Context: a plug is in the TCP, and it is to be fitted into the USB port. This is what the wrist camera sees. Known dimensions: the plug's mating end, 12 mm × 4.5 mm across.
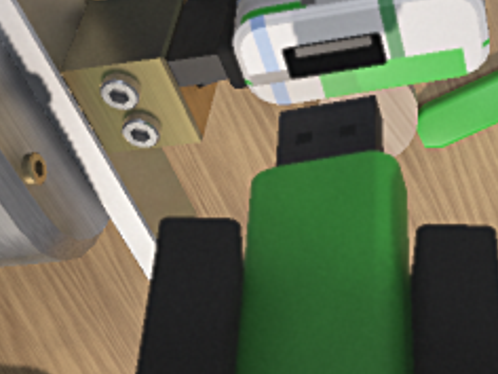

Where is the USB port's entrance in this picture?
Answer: [334, 56]

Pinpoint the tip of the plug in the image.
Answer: [331, 115]

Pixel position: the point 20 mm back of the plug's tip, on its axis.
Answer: [328, 238]

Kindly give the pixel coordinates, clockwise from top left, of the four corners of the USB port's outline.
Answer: [280, 48], [380, 31], [388, 64], [290, 80]

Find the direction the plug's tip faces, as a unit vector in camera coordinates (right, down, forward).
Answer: [-0.01, -0.77, 0.63]

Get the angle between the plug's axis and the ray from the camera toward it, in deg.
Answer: 42

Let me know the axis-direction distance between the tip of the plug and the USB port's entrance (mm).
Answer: 8.6

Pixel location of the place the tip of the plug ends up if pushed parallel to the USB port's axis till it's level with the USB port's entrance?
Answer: [332, 69]

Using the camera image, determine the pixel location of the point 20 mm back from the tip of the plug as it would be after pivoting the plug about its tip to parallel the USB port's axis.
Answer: [328, 238]

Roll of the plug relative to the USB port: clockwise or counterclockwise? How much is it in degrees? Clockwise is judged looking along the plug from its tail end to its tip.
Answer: 1° counterclockwise

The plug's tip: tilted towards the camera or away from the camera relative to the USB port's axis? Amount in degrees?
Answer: 0°

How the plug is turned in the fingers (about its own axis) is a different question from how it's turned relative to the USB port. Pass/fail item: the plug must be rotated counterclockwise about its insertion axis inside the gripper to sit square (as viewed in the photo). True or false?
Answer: False

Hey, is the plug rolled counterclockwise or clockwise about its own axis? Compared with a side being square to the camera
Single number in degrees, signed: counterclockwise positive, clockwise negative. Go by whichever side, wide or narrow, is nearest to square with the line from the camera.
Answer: 15
